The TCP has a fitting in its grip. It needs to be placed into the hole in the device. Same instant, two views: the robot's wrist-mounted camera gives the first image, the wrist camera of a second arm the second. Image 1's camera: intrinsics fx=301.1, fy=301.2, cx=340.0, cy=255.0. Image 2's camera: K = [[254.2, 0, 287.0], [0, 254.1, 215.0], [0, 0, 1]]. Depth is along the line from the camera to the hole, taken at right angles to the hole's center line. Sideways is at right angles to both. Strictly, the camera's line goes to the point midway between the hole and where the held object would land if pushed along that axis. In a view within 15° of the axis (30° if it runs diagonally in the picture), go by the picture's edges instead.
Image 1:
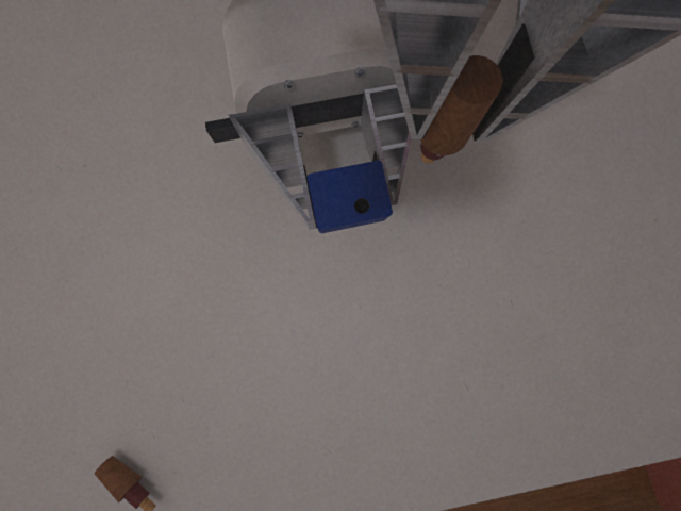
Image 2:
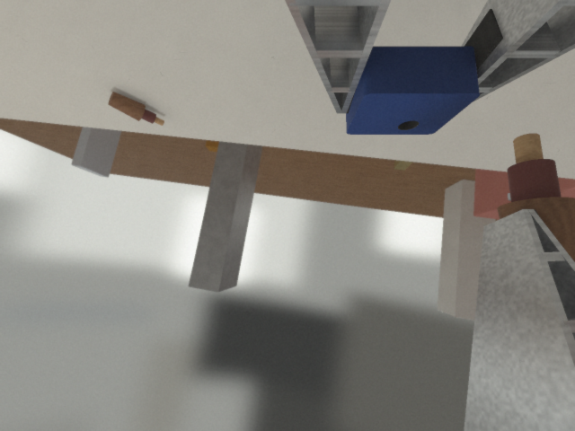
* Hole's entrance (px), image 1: (361, 205)
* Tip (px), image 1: (428, 156)
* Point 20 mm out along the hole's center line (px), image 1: (367, 195)
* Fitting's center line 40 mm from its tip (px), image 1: (462, 101)
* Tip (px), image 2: (526, 138)
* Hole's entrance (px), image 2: (408, 125)
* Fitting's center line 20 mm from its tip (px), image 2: (534, 198)
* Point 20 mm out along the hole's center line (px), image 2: (412, 177)
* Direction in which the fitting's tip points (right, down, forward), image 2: [0.06, -0.98, 0.21]
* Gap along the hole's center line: 11.2 mm
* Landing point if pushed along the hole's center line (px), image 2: (521, 105)
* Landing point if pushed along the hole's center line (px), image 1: (420, 165)
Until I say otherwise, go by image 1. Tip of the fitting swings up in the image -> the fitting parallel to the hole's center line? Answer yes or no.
Yes
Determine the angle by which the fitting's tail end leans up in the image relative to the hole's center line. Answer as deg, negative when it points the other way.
3
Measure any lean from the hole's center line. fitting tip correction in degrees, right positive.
-4
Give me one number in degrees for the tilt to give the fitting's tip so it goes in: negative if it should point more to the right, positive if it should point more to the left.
+4°
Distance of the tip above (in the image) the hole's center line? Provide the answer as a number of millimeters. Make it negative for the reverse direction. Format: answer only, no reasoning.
19.0
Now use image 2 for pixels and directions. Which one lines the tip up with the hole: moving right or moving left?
Left
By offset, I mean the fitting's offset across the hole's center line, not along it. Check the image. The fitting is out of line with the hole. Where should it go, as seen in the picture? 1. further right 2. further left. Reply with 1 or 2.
2
